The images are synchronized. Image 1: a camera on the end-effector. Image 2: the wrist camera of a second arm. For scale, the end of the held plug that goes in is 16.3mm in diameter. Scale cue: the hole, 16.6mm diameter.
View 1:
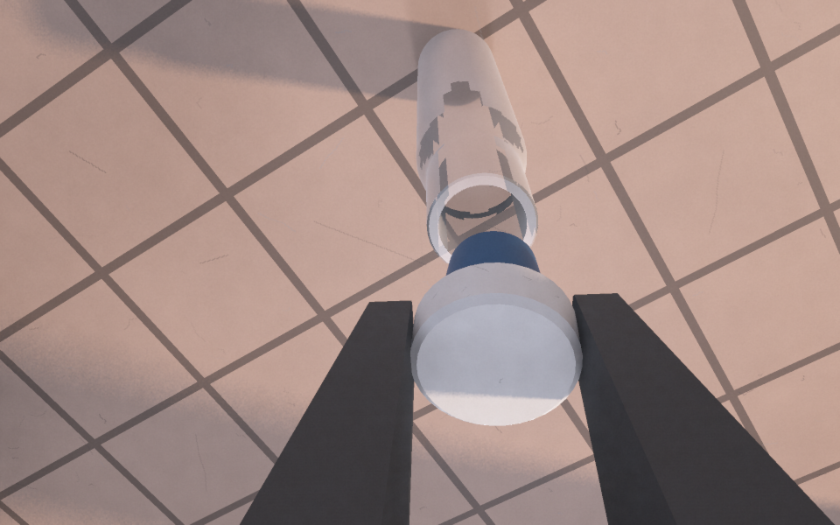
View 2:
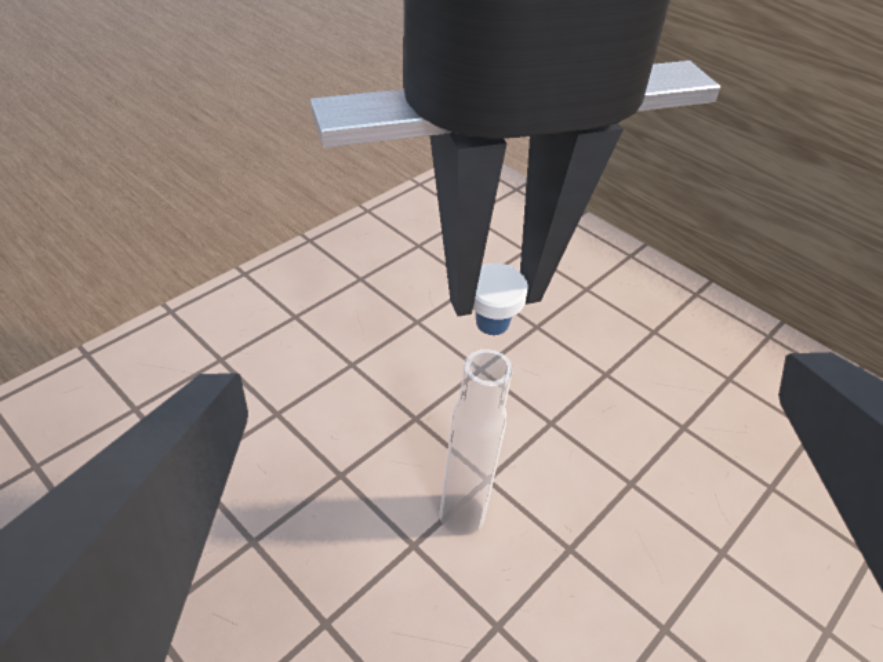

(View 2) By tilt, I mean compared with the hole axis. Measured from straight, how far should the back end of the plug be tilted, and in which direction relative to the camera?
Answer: 6°, away from the camera

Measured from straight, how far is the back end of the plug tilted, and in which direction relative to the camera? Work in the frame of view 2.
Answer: 6°, toward the camera

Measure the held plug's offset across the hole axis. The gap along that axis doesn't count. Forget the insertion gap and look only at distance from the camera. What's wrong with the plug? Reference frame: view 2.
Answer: Too far from the camera.

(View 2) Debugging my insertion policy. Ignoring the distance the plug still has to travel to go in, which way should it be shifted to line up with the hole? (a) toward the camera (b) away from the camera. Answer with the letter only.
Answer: a

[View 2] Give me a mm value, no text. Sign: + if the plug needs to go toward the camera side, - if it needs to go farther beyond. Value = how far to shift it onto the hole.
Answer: 3.1

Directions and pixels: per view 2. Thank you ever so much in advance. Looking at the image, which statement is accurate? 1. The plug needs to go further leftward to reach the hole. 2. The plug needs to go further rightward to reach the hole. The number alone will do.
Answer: 2

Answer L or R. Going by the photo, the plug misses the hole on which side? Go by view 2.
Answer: L
